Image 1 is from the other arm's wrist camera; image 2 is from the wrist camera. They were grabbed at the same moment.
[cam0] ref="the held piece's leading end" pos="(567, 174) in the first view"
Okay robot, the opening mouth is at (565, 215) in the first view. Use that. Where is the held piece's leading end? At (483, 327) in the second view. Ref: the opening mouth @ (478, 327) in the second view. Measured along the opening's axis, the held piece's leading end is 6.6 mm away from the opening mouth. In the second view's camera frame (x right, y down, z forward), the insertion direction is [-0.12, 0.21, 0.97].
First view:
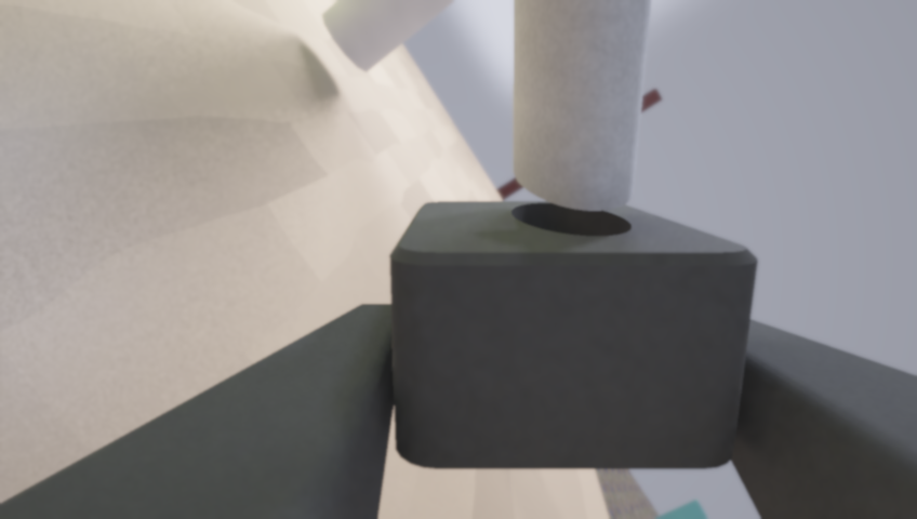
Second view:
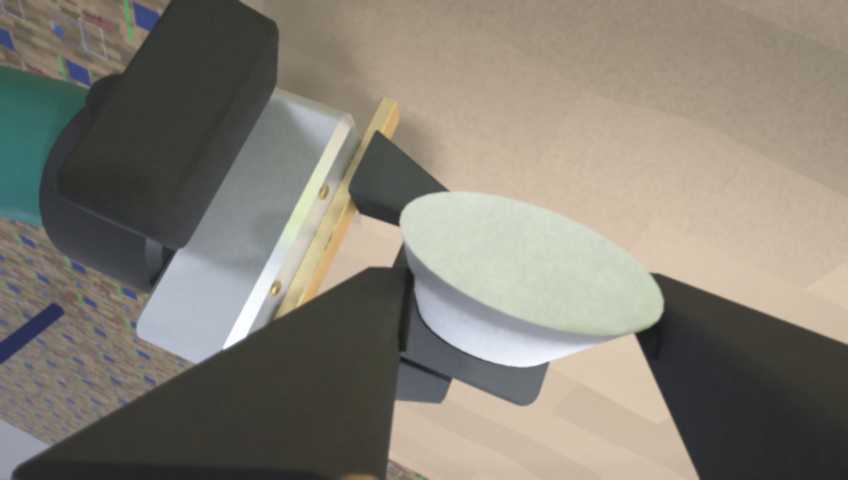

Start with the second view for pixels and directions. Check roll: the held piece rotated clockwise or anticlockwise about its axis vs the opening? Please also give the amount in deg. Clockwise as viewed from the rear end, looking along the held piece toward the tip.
0.0 deg
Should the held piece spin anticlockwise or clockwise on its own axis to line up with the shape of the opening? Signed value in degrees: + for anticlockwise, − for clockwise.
0.0
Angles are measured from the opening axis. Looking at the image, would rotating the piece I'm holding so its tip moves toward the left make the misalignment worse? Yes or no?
No
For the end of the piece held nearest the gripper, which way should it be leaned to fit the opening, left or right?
right
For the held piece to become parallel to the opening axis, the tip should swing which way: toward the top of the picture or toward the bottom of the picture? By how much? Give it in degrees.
6.0 deg up
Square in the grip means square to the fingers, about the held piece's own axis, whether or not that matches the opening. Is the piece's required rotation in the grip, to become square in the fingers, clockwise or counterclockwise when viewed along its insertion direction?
Counterclockwise
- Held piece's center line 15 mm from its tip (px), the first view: (571, 73)
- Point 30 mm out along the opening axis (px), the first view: (574, 15)
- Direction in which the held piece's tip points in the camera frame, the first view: [0.04, 0.92, 0.39]
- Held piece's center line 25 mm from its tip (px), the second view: (493, 311)
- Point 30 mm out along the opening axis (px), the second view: (508, 323)
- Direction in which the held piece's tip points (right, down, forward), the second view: [0.03, 0.31, 0.95]
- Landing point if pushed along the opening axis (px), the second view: (478, 327)
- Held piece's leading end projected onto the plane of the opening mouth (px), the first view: (565, 215)
